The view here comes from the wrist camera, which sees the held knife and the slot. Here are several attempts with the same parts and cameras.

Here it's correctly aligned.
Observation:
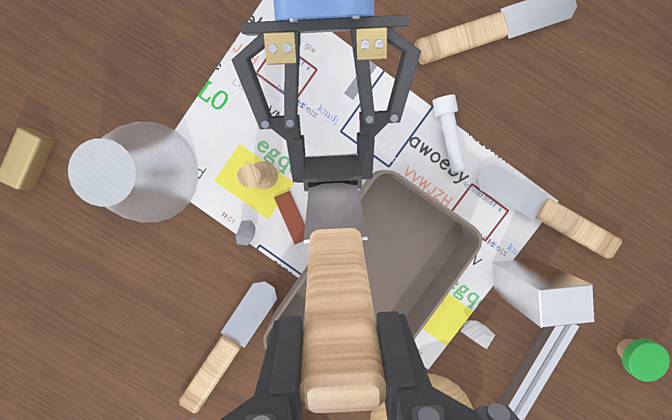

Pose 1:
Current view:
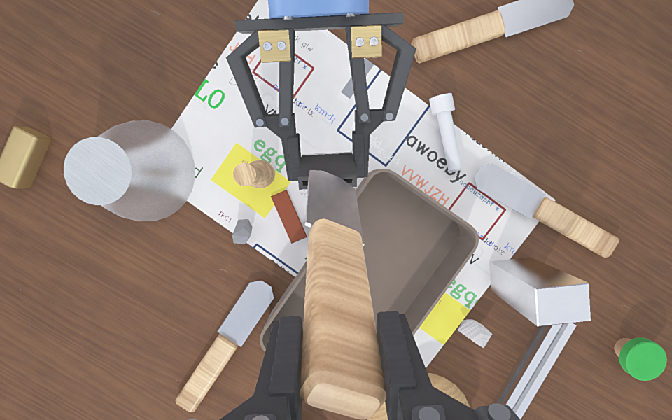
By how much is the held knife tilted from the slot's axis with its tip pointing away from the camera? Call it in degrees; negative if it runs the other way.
-2.5
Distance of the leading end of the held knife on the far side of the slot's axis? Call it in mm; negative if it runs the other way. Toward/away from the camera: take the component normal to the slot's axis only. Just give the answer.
-4.3
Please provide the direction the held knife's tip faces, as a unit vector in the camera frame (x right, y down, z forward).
[-0.03, -0.46, 0.89]
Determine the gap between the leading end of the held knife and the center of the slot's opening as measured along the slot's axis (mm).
0.3

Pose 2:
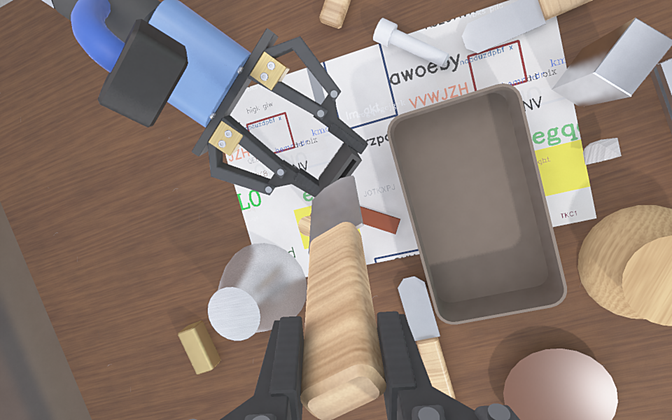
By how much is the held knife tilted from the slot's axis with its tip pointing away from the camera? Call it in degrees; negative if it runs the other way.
-3.5
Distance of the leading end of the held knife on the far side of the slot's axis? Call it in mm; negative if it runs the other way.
-4.8
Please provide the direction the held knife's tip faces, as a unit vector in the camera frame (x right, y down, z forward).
[-0.02, -0.42, 0.91]
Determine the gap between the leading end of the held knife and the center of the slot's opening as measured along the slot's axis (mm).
21.1

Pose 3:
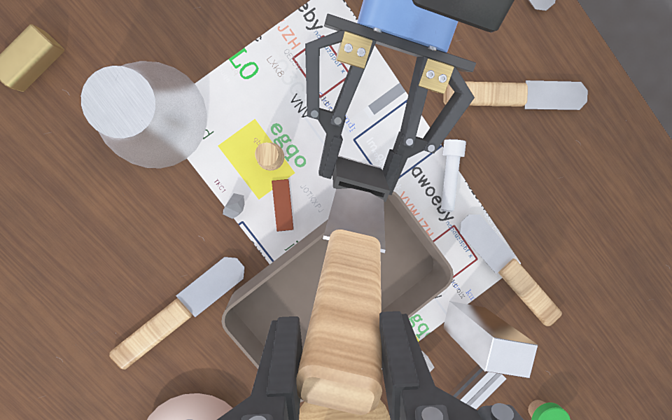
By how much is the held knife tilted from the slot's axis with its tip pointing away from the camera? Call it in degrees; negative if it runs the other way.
+3.3
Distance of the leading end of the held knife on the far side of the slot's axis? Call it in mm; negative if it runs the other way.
-3.1
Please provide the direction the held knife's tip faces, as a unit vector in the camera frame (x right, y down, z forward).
[0.09, -0.39, 0.92]
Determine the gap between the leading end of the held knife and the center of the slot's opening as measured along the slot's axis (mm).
9.5

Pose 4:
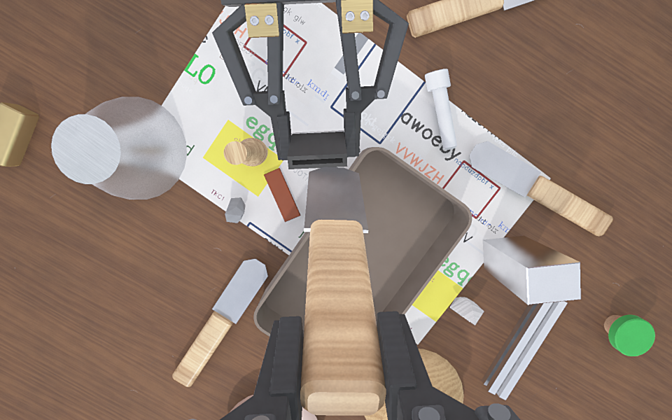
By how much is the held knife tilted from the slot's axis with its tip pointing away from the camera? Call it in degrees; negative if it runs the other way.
-1.1
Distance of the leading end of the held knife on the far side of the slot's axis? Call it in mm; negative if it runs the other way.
+3.0
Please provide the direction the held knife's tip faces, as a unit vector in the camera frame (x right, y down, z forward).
[-0.02, -0.49, 0.87]
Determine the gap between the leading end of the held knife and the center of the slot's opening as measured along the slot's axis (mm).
2.5

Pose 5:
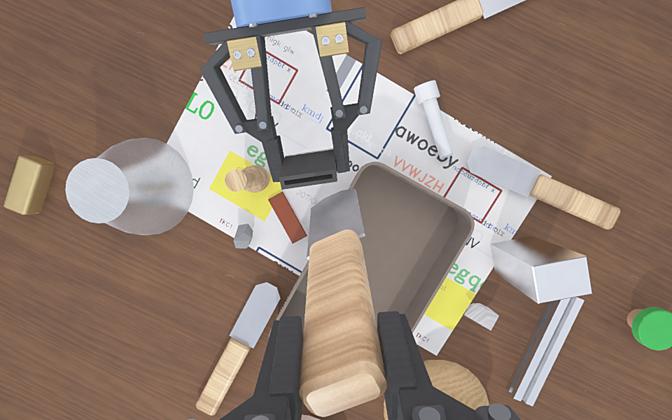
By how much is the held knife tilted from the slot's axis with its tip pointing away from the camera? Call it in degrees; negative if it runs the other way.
+3.1
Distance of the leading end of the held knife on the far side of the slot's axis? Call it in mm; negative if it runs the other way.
+6.4
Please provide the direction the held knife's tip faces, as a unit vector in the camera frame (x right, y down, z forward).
[-0.02, -0.37, 0.93]
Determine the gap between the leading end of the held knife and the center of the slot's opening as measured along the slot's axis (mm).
7.5

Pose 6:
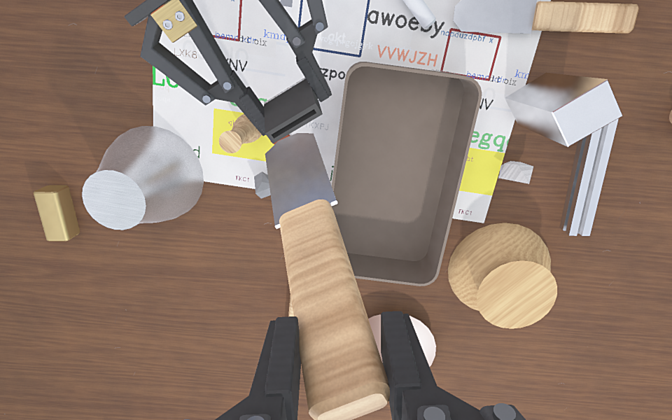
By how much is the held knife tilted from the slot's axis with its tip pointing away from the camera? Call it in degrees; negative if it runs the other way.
-0.9
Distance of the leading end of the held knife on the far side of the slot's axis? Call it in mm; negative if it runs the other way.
-0.7
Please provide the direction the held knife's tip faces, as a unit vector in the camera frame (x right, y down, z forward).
[-0.20, -0.61, 0.77]
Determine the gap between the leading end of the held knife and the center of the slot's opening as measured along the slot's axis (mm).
16.7

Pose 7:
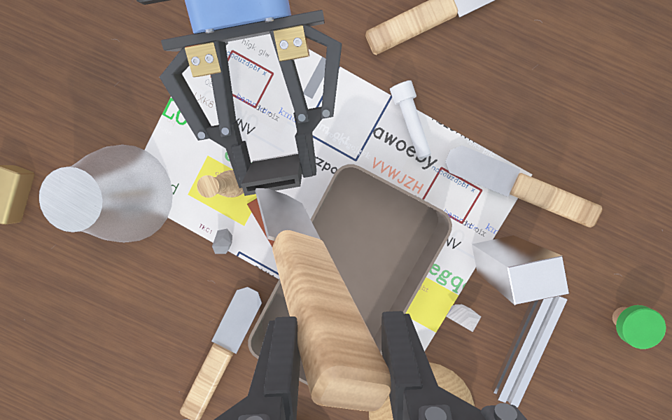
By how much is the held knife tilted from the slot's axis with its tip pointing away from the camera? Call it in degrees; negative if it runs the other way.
+5.9
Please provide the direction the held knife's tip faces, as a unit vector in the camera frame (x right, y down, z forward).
[-0.26, -0.38, 0.89]
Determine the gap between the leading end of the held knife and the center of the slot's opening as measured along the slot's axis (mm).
7.8
